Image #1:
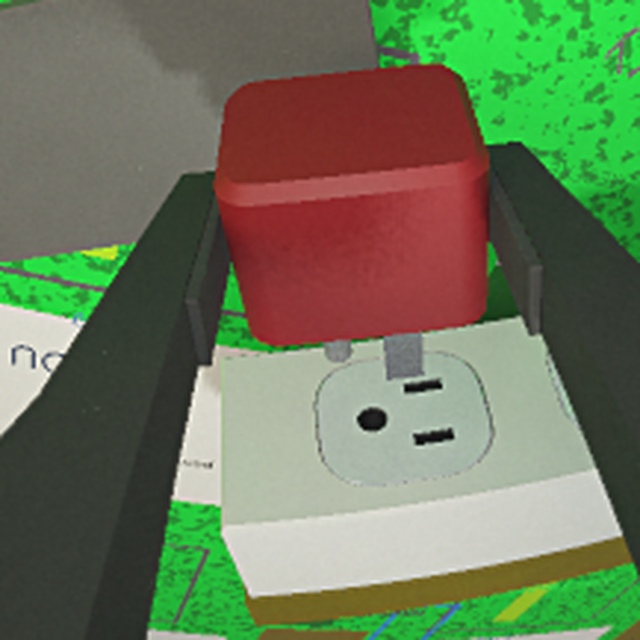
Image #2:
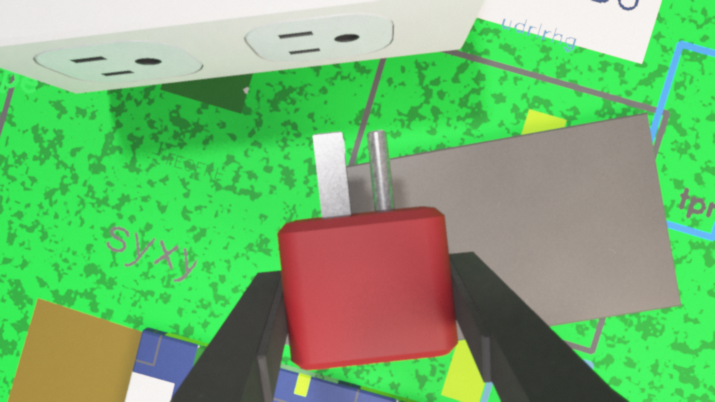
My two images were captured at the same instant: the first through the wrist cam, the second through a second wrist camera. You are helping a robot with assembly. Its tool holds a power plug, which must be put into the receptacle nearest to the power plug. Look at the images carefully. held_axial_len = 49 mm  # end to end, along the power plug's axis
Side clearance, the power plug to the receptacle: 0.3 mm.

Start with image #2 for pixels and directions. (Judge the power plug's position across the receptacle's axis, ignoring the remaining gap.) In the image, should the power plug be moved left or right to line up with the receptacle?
Left

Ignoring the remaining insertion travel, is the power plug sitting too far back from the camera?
No.

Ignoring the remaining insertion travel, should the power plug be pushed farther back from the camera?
Yes.

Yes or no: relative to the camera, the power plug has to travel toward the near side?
No
